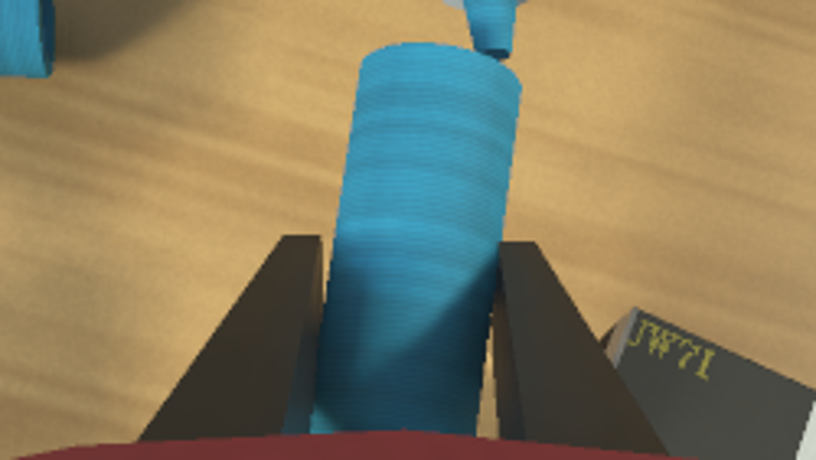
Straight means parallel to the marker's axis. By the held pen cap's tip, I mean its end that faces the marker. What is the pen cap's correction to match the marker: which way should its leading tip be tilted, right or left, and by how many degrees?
Left, 11 degrees

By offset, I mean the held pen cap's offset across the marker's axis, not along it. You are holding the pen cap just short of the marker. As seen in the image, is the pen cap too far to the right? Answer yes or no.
No

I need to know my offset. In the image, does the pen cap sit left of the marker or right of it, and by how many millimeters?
Left of it, 5.5 mm

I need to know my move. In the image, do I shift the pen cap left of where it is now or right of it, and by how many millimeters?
Right of it, 5.5 mm
